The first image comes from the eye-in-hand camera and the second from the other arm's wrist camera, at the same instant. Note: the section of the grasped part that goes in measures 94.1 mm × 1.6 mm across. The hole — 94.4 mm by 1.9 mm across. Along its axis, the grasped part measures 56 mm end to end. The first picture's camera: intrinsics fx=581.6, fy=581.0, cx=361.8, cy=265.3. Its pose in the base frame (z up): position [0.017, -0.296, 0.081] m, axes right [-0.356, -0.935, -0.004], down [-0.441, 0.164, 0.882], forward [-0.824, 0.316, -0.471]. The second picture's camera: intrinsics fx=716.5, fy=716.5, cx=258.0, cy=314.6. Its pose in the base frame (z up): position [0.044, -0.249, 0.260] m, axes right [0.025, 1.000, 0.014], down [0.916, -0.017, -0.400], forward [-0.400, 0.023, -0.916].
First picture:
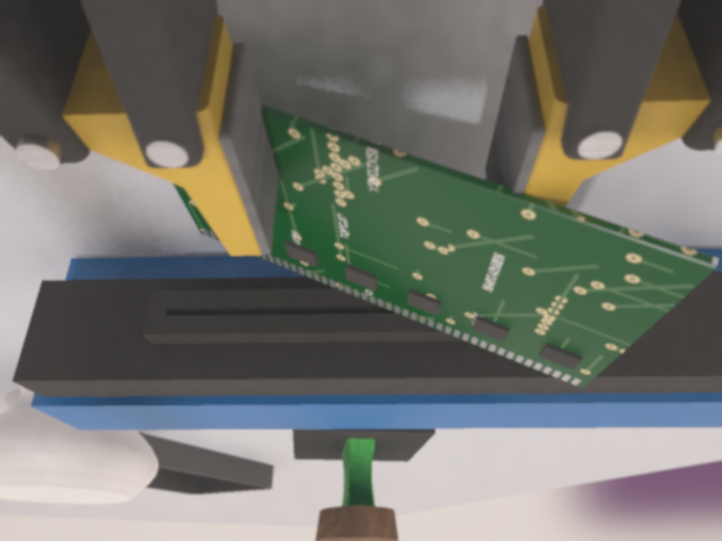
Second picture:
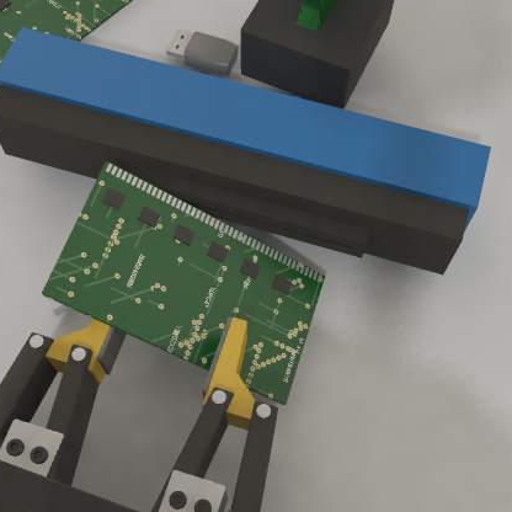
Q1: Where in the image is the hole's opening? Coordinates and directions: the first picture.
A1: (365, 309)
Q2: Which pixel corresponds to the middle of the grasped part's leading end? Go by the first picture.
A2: (378, 302)
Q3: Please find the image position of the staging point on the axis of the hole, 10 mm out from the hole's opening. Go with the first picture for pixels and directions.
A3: (364, 291)
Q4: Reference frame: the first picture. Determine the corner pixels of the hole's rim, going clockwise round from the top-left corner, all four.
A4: (175, 308), (559, 303), (561, 311), (174, 315)
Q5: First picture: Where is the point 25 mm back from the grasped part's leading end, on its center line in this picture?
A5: (376, 249)
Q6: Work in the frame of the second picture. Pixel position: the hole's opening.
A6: (231, 214)
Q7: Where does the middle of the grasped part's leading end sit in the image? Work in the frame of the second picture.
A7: (220, 221)
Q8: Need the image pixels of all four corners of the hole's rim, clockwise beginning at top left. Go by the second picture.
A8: (119, 182), (346, 244), (346, 247), (120, 185)
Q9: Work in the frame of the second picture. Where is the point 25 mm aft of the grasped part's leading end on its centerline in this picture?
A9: (198, 277)
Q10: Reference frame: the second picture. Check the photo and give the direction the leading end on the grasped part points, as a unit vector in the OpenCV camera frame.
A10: [0.30, -0.87, 0.40]
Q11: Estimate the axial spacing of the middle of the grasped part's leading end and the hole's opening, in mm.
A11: 4.3 mm
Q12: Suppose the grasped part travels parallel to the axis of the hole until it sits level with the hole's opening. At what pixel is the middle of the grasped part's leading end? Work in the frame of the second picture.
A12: (224, 212)
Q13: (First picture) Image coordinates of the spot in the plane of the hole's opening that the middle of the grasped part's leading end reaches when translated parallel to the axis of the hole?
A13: (378, 309)
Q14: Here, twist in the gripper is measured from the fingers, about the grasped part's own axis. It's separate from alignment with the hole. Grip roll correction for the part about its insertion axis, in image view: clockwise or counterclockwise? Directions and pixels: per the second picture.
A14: counterclockwise
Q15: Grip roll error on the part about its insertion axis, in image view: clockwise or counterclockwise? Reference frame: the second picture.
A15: clockwise
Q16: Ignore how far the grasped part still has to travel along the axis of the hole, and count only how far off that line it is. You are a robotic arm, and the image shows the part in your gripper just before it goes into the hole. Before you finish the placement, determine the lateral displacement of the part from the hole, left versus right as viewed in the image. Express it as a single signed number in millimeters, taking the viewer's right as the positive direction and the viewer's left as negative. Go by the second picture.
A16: -2.9 mm
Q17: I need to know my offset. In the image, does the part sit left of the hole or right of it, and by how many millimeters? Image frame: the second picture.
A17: Left of it, 2.9 mm
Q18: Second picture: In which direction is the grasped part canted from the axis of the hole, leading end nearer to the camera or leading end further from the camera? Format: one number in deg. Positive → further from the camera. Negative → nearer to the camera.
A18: 1
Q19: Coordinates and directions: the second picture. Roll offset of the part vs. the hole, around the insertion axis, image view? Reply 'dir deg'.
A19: cw 24
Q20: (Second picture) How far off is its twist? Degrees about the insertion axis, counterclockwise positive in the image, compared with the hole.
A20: -24
